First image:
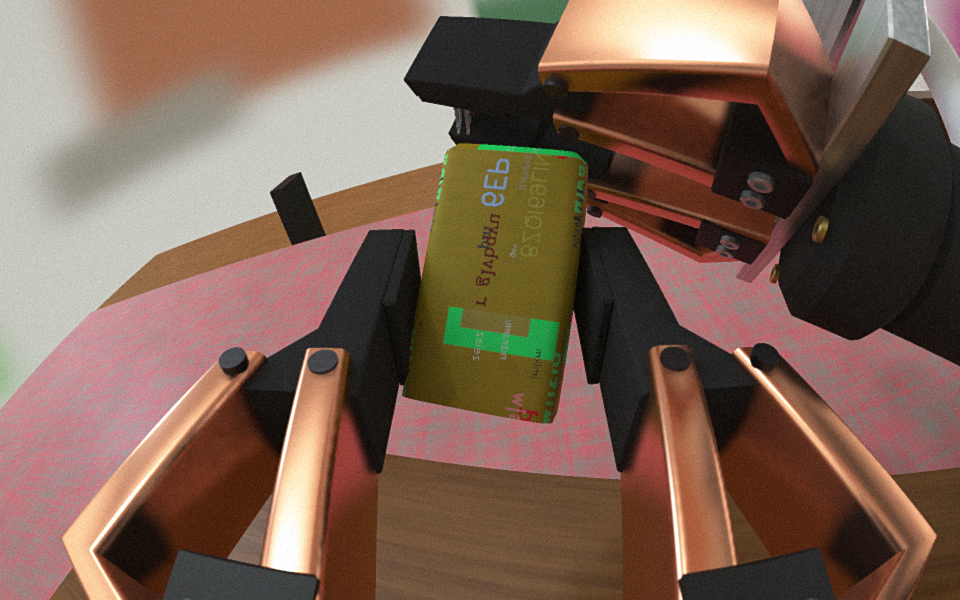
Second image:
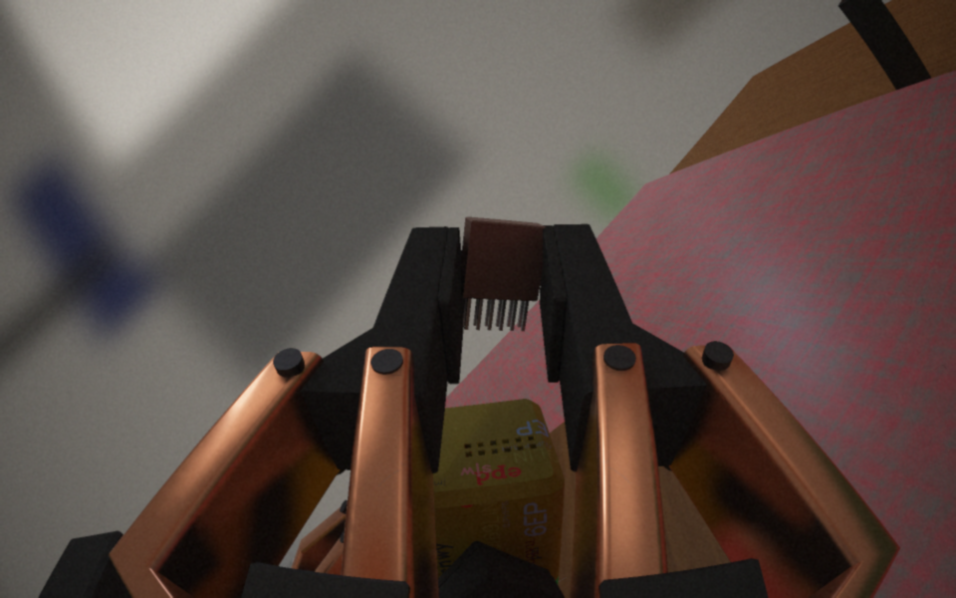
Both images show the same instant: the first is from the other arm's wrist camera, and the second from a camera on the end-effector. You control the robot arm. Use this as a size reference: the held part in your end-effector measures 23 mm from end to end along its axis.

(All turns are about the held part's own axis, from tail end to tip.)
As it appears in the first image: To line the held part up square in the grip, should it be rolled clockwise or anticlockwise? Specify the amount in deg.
anticlockwise, 16°
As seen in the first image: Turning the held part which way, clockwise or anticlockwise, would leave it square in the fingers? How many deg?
anticlockwise, 16°
